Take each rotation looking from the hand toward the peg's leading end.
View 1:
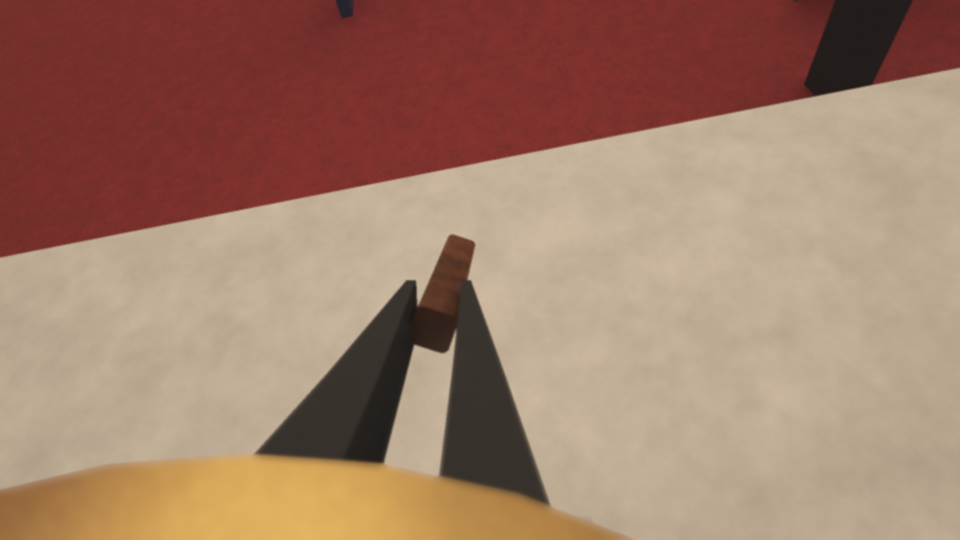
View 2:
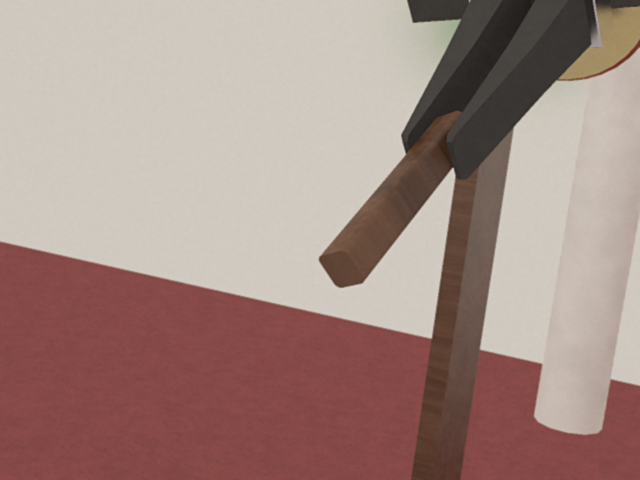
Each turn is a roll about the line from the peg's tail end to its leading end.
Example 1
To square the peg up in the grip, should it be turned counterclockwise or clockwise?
counterclockwise
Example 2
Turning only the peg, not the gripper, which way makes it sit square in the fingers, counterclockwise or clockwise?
counterclockwise
